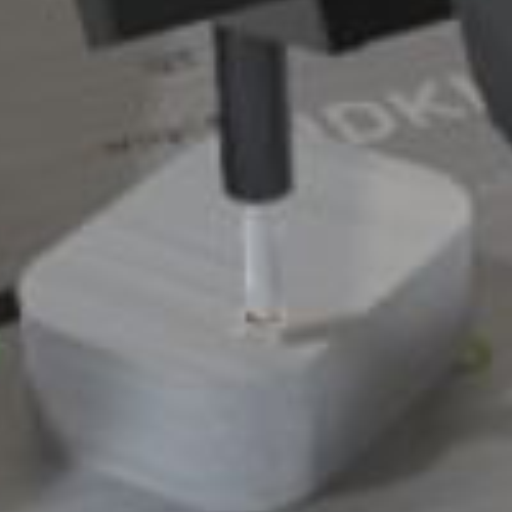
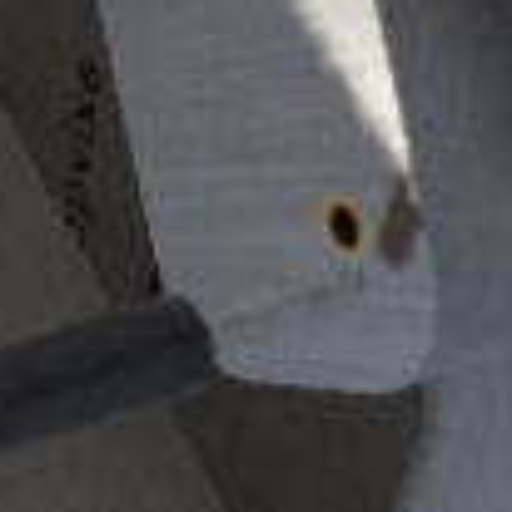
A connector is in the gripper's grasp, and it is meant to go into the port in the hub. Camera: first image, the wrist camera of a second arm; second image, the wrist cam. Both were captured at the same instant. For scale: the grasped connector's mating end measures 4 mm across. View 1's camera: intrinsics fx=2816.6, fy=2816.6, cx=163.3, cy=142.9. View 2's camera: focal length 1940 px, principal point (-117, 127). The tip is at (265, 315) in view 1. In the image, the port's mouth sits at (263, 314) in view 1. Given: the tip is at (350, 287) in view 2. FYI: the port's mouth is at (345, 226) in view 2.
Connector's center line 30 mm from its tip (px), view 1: (253, 94)
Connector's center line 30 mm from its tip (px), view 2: (65, 381)
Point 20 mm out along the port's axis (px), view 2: (165, 282)
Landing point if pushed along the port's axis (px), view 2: (383, 276)
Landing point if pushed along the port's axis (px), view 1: (266, 342)
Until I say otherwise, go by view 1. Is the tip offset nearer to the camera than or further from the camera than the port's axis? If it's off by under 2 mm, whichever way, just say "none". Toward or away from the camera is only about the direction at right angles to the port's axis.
Nearer
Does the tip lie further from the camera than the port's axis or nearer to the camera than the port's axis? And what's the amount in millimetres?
Nearer, 6 mm
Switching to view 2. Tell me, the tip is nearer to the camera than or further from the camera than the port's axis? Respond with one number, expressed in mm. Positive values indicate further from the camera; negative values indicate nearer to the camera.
-3
